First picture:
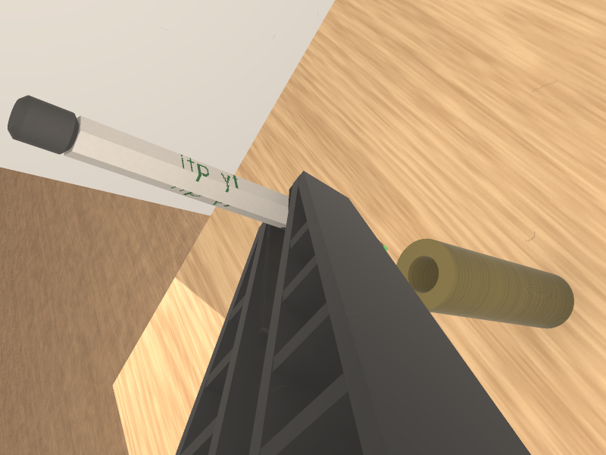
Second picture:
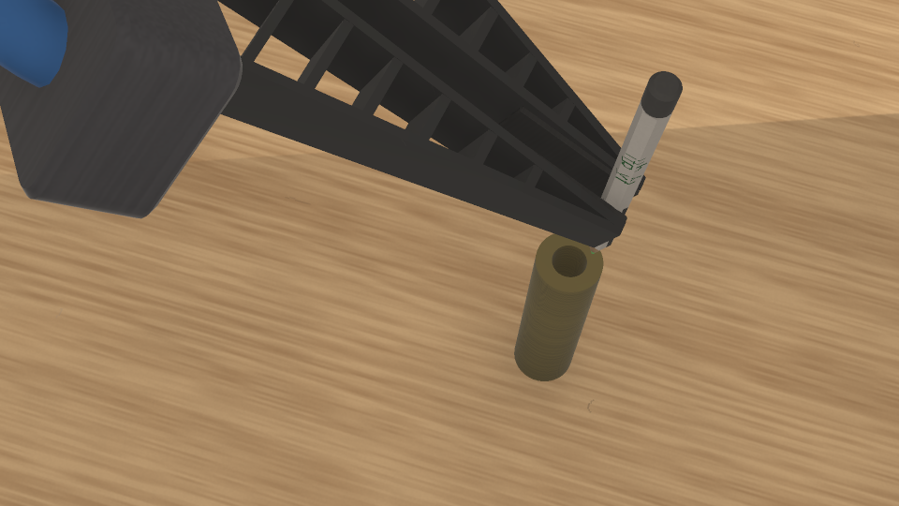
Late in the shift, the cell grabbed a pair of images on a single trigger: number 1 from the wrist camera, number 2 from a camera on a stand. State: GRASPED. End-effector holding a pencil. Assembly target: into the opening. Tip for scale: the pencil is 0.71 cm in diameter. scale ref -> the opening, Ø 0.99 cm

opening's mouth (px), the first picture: (422, 274)
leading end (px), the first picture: (386, 249)
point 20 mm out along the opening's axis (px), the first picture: (372, 263)
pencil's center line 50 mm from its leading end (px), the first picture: (224, 190)
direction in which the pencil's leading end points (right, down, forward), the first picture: [0.73, 0.25, 0.63]
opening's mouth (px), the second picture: (569, 261)
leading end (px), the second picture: (592, 252)
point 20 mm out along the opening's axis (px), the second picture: (579, 227)
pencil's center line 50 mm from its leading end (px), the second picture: (628, 169)
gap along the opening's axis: 1.2 cm
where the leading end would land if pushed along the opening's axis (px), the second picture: (586, 271)
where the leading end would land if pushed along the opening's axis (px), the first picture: (415, 256)

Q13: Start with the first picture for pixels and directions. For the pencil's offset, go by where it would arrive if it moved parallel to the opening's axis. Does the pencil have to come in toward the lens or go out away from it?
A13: in

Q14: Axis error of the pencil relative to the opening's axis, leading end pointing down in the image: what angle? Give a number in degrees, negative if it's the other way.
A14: 4

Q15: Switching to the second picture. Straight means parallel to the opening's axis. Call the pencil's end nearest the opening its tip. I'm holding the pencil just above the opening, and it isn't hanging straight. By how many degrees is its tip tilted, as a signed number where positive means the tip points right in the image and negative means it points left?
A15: -2°

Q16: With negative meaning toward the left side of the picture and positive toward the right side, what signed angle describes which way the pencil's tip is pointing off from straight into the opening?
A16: -2°
